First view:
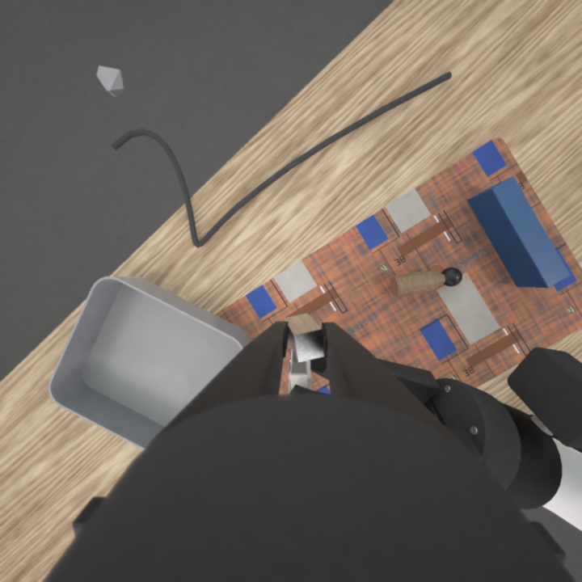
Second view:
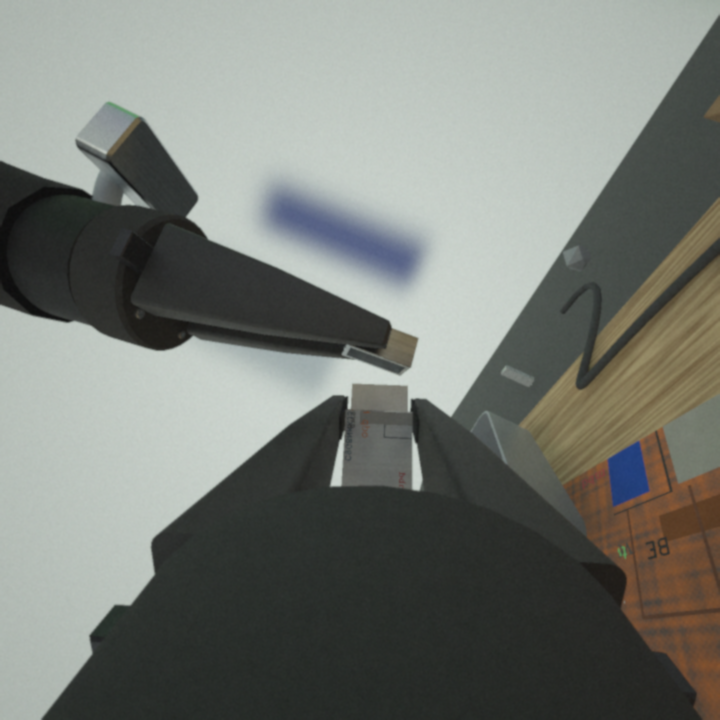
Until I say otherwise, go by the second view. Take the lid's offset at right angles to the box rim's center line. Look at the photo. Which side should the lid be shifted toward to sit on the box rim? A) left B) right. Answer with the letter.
B
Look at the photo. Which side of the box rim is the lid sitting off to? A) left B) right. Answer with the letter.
A
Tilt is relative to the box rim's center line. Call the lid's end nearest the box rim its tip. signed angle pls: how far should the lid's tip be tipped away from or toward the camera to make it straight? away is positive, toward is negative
+6°
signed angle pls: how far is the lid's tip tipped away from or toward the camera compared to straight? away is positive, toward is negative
-6°
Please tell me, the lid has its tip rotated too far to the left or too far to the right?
Too far to the left.
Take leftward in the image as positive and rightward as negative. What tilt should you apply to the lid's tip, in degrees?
-14°
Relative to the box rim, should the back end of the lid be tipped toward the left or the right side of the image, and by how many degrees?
Toward the left side, 14 degrees
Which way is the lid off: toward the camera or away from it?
Toward the camera, 5 mm.
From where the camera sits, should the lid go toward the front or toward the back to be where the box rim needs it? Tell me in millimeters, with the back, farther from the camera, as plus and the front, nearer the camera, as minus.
+5 mm
